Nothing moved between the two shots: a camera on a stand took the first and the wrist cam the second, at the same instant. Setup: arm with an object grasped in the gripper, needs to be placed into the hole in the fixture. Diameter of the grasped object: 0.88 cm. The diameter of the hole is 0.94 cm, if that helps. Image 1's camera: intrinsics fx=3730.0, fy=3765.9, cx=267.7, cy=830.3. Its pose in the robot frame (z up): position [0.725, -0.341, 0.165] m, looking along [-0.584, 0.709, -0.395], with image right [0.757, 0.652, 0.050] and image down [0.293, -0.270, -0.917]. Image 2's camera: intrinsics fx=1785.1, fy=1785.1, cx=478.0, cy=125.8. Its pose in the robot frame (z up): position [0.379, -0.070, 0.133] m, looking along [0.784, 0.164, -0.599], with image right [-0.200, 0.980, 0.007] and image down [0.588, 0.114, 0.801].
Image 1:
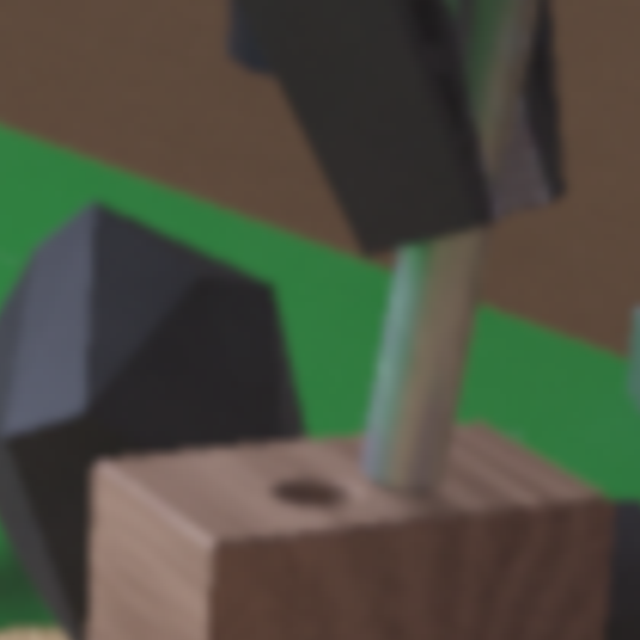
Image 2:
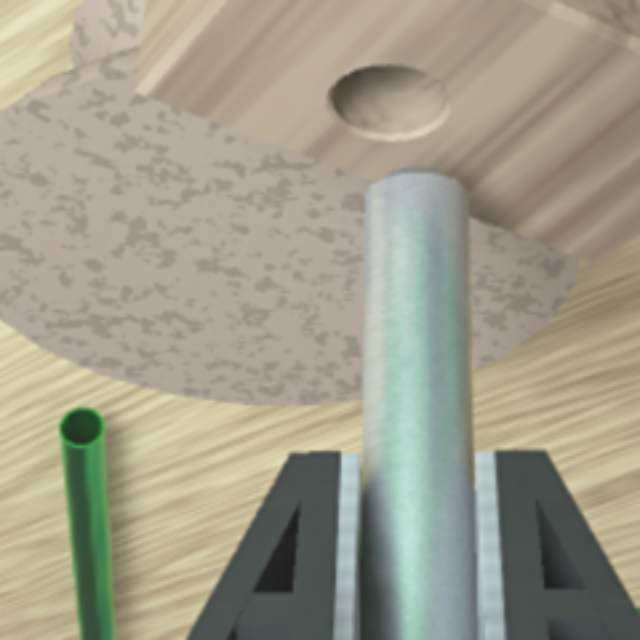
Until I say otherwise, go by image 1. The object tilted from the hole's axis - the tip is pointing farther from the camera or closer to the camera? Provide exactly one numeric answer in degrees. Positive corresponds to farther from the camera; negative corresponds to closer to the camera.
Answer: 2

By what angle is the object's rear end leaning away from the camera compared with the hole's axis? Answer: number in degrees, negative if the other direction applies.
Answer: -2

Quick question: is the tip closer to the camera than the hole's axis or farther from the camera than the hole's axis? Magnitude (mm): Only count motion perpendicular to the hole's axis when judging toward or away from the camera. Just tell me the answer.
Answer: Closer, 2 mm

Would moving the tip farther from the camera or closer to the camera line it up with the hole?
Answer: Farther

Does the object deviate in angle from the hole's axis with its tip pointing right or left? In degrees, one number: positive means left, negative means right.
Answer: 6

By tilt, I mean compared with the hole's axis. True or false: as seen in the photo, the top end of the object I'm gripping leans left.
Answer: False

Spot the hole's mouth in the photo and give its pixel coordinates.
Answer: (317, 493)

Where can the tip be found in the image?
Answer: (400, 484)

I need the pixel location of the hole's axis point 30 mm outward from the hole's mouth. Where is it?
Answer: (334, 206)

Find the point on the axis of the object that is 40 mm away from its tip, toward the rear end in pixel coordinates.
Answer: (471, 104)

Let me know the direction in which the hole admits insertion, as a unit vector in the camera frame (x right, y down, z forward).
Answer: [-0.05, 0.92, 0.40]

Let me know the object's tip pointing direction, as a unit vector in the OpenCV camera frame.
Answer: [-0.16, 0.89, 0.43]

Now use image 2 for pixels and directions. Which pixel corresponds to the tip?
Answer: (416, 184)

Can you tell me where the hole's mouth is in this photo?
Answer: (388, 103)

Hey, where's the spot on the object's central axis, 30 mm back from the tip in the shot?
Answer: (418, 532)

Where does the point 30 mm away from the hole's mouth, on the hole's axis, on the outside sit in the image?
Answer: (379, 438)

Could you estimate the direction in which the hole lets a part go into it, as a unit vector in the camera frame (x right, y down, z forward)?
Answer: [-0.01, -0.80, 0.60]

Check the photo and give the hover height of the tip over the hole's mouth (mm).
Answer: 2 mm

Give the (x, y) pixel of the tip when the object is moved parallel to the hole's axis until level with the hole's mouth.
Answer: (417, 164)

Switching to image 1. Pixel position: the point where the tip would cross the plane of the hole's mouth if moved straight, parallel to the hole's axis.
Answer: (399, 504)
